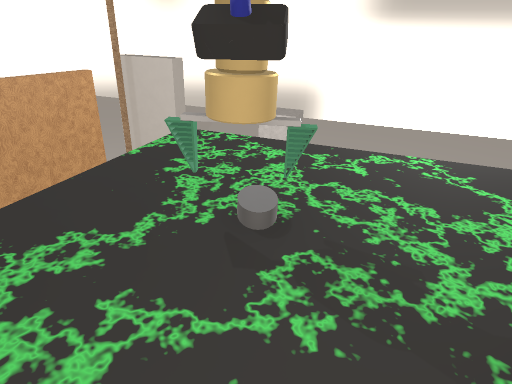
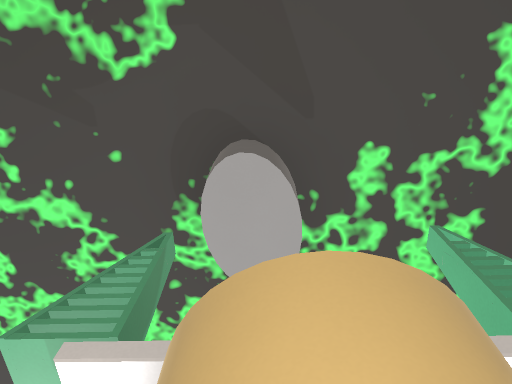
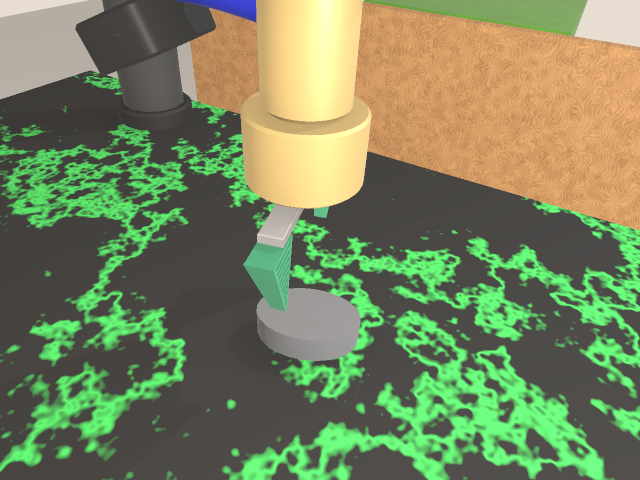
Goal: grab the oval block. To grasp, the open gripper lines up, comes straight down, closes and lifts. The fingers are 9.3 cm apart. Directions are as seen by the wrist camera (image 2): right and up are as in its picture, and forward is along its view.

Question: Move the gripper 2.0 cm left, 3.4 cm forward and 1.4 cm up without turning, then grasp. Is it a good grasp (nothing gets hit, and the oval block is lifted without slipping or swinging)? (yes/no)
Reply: yes

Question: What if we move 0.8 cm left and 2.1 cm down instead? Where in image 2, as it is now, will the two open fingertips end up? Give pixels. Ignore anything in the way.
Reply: [152, 299] and [405, 295]

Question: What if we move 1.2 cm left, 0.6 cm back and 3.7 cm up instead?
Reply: [135, 142] and [400, 133]

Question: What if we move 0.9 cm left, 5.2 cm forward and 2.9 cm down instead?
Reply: [178, 285] and [362, 281]
